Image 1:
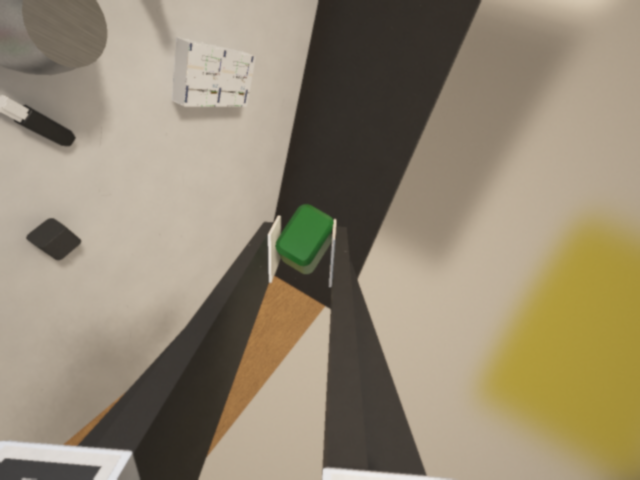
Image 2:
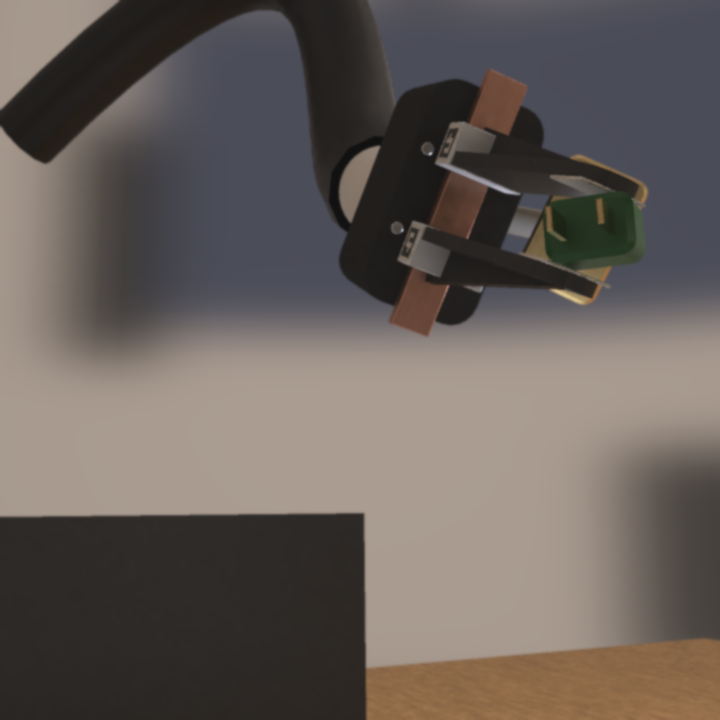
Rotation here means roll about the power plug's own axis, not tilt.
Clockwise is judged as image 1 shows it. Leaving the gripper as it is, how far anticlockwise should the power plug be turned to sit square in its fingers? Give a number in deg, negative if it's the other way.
27
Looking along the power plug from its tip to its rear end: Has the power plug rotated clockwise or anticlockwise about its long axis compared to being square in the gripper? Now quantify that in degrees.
anticlockwise, 27°
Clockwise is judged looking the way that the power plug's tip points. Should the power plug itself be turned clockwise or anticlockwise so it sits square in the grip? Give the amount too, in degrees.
anticlockwise, 27°
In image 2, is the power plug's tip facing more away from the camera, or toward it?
toward
